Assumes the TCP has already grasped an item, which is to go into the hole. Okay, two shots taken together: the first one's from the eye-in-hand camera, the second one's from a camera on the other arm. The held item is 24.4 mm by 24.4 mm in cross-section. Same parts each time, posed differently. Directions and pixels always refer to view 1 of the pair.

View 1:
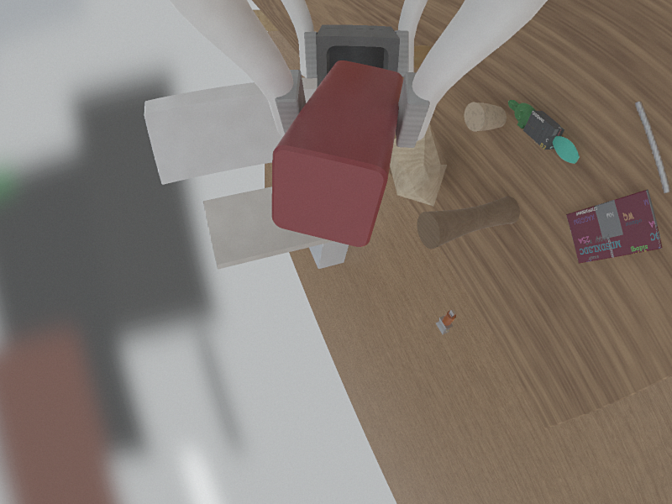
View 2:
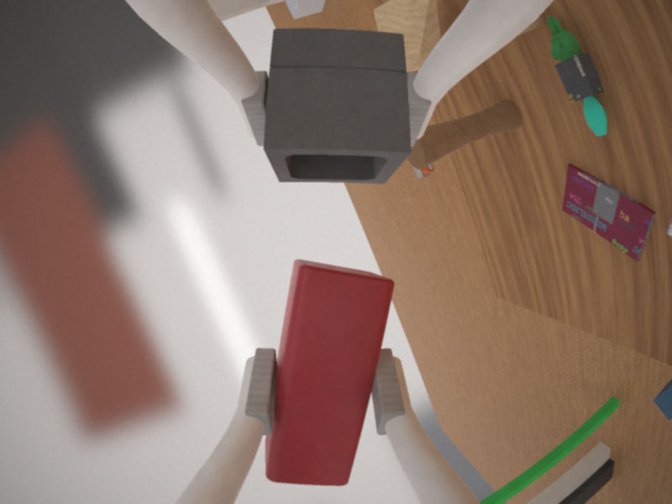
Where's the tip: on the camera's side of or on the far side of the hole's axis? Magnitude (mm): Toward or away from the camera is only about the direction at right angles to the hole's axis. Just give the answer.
0.2 mm to the far side

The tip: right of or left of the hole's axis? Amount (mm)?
2.1 mm right

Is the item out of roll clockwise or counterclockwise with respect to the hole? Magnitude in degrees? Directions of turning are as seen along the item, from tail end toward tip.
8° clockwise

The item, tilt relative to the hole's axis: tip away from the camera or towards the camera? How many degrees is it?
2° towards

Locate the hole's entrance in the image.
(357, 74)

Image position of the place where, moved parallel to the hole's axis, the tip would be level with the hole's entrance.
(362, 74)

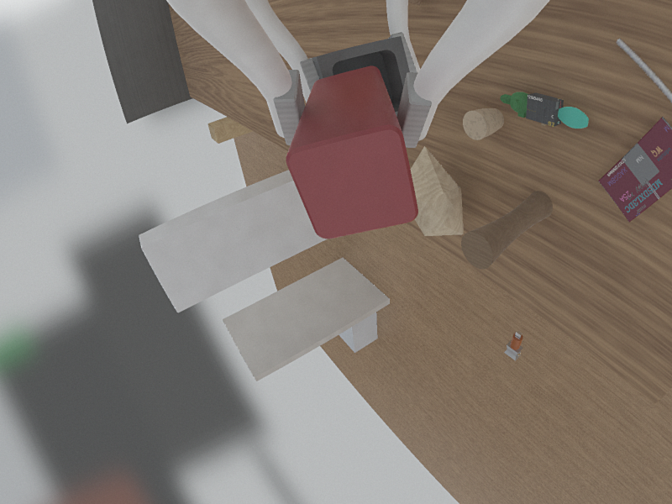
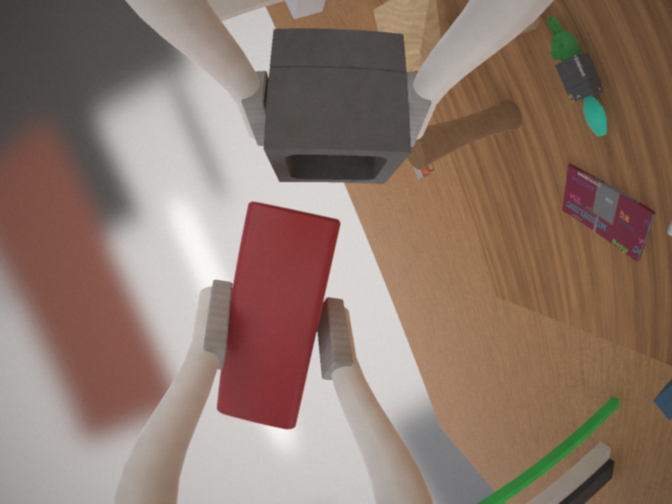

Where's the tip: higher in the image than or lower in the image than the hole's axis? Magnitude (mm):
5.7 mm lower

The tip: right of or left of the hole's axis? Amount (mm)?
8.7 mm left

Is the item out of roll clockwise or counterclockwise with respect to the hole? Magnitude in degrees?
1° counterclockwise

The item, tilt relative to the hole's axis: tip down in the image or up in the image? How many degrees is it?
11° up

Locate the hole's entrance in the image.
(370, 86)

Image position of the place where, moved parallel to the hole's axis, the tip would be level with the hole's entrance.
(348, 99)

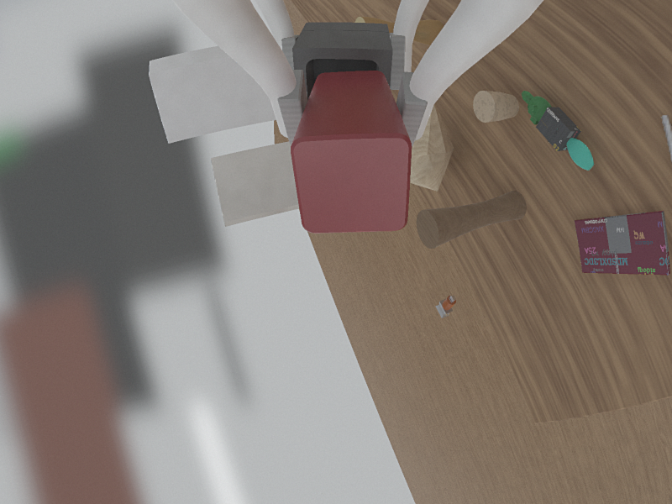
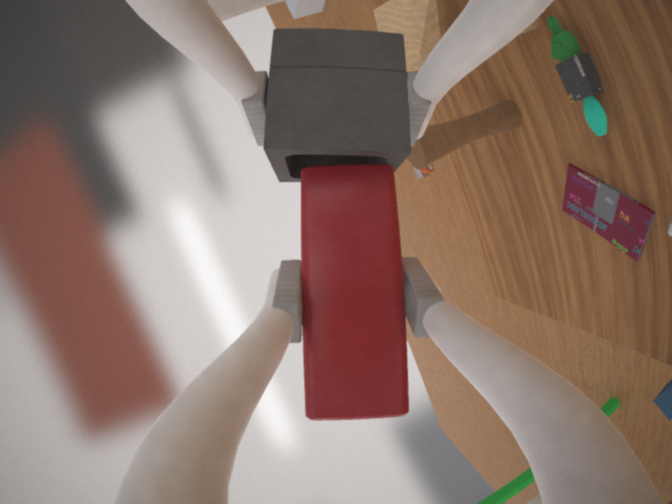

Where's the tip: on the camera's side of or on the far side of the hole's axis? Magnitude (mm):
3.0 mm to the far side

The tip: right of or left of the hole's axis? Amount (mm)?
3.9 mm right

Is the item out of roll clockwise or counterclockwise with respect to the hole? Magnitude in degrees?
4° counterclockwise

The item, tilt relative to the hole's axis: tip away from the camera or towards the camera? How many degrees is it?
12° away

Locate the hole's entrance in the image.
(342, 91)

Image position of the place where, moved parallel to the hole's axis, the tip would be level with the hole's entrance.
(352, 98)
